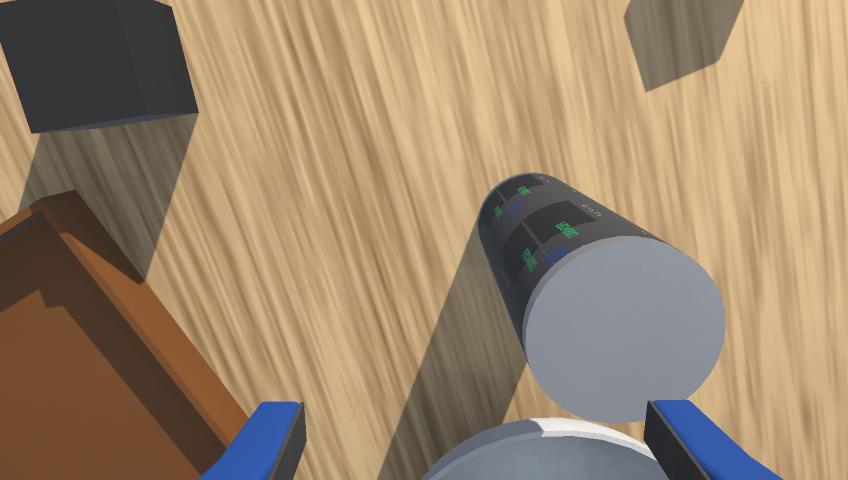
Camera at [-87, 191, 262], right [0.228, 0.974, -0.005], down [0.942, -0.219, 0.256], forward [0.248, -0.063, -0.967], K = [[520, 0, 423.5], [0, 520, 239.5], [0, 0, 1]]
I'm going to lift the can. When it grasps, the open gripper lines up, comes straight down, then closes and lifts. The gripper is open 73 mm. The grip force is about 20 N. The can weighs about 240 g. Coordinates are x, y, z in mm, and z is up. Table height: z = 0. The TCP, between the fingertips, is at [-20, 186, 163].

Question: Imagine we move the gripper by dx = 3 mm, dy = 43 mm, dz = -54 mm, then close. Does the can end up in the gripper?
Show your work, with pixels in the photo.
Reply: Open fingertips: [480, 298] and [714, 297]
Their height above the table: 109 mm
Way in: clear.
The fingers overlap it by 25 mm from their tips.
Width at the pads: 52 mm
Once gripped, the pads press on it head-on.
Weight: about 240 g
Center of mass: [561, 262], 2 mm horizontally from the middle of where it's gripped
The pads can hold that.
Answer: Yes.
